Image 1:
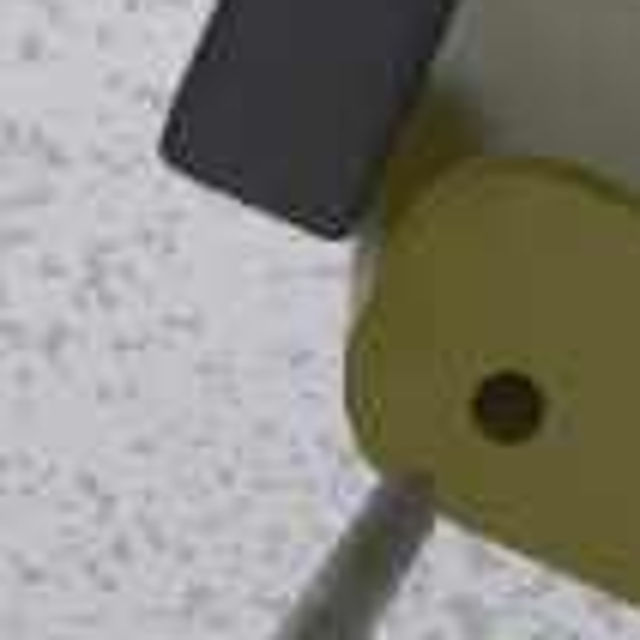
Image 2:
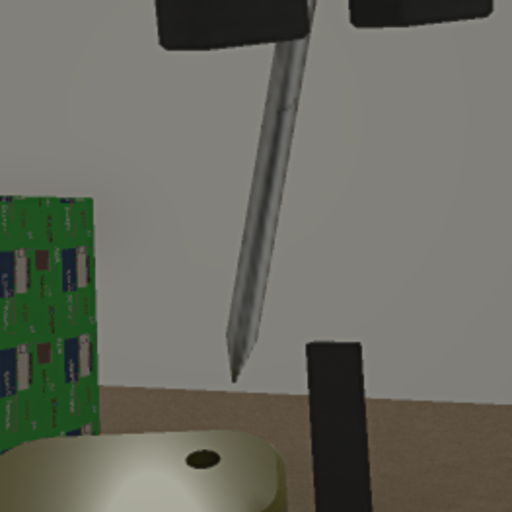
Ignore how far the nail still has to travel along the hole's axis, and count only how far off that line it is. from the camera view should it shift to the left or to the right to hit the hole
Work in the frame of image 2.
to the left
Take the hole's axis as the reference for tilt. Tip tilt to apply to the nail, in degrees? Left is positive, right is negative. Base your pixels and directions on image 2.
-13°
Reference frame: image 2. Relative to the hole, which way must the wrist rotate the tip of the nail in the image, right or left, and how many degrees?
Right, 13 degrees
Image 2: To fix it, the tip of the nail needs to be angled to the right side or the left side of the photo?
It needs to be angled to the right side.
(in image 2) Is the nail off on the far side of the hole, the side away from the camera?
Yes
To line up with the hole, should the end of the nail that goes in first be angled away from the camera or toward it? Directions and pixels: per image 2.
away
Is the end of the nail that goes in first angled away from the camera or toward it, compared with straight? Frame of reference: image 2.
toward
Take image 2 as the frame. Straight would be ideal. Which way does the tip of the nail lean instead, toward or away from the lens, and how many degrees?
Toward the lens, 2°
